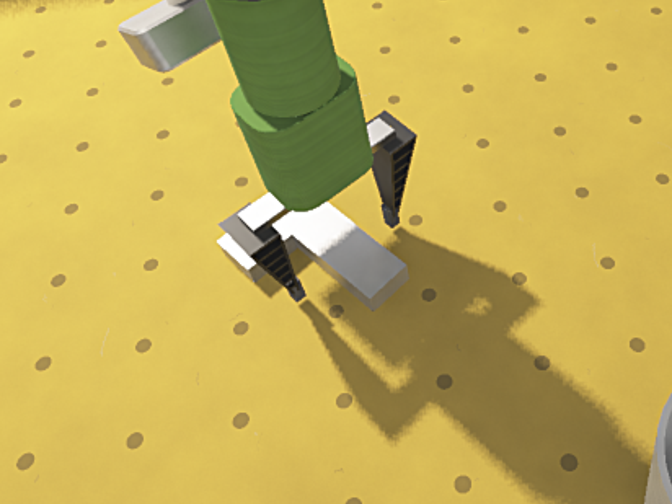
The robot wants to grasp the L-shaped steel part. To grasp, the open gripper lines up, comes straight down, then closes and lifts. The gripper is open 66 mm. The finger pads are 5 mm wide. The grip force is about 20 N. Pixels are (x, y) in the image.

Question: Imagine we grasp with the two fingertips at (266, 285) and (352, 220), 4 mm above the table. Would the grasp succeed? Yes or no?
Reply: Yes
